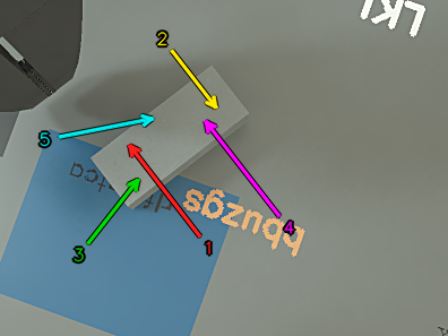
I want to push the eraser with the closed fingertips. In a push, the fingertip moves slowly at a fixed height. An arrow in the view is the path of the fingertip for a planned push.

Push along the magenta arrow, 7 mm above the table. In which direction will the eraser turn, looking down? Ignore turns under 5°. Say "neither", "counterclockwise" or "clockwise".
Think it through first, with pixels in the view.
The push goes from (278, 215) to (206, 122).
In the view, it goes mostly up.
The center of mass is at (171, 139).
The push's line passes right of the center of mass.
Pushing up, right of the center of mass, turns it counterclockwise.
Answer: counterclockwise
